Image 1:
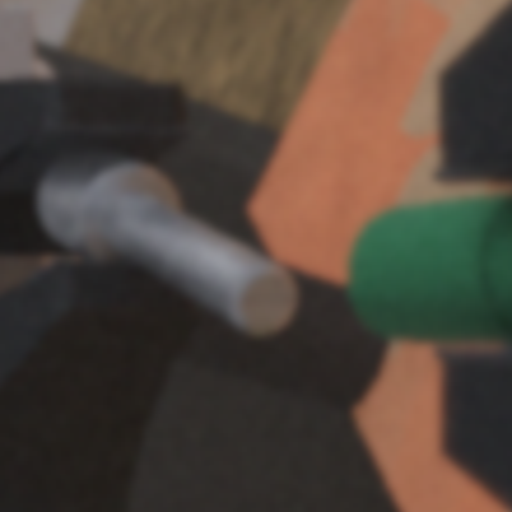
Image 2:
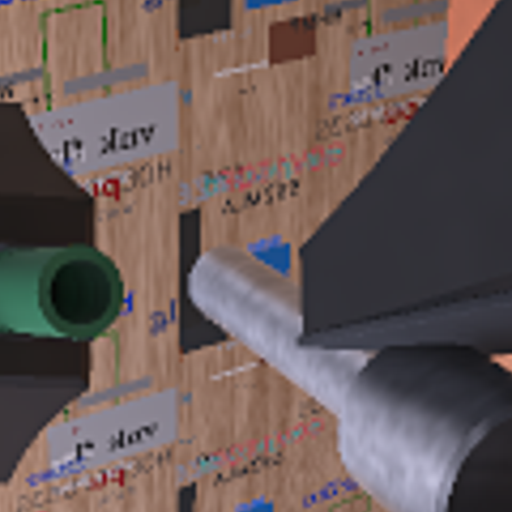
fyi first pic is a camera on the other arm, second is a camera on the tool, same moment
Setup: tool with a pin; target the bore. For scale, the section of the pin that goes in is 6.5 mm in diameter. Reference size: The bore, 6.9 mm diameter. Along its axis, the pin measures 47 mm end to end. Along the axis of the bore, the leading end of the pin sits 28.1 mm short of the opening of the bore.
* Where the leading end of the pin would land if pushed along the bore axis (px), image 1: (431, 295)

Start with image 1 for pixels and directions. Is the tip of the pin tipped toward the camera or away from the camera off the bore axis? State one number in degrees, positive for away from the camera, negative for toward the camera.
1
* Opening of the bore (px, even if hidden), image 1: (406, 274)
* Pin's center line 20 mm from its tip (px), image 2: (325, 352)
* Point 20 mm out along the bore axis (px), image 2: (160, 294)
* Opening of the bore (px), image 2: (81, 292)
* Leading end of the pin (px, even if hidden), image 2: (220, 279)
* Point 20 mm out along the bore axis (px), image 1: (285, 281)

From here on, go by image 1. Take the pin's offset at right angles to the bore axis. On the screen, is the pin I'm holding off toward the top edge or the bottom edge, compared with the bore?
bottom

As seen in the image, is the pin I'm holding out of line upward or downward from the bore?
downward
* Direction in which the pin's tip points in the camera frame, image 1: [0.25, 0.26, -0.93]

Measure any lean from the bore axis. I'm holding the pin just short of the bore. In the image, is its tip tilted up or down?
Down
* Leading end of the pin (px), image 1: (266, 301)
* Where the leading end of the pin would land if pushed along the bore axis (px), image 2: (99, 279)
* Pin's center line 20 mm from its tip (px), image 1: (178, 249)

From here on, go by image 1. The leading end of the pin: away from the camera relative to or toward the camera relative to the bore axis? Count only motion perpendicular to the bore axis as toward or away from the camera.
Away

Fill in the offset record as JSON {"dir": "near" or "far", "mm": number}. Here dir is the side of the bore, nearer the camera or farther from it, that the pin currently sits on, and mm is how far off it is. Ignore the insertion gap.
{"dir": "far", "mm": 2.0}
